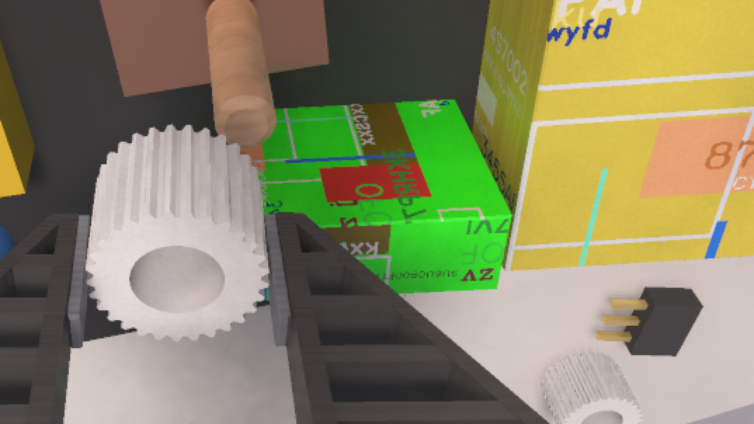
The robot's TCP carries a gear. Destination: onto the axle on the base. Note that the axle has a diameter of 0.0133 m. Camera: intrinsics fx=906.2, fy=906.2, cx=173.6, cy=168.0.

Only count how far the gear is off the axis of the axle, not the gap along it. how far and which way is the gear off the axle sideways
14 mm left
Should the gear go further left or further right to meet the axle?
right
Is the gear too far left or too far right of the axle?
left
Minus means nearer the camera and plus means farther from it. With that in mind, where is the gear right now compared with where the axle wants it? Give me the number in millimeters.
-10 mm
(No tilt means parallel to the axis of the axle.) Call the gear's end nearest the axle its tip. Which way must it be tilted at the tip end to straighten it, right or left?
left
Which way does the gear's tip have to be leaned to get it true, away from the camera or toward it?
Away
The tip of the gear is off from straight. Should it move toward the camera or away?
away
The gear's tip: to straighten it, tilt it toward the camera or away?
Away, by 3°.
